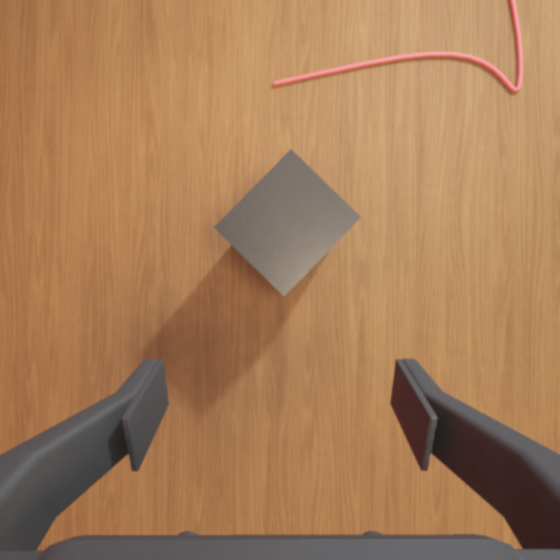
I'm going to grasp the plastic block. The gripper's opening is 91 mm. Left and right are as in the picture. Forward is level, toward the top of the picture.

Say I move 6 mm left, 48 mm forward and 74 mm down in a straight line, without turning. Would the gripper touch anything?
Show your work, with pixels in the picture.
Path of the gripper's tip: (279, 381) to (269, 270)
Height above the table: 147 mm to 72 mm
Nothing is in the way.
Answer: No.
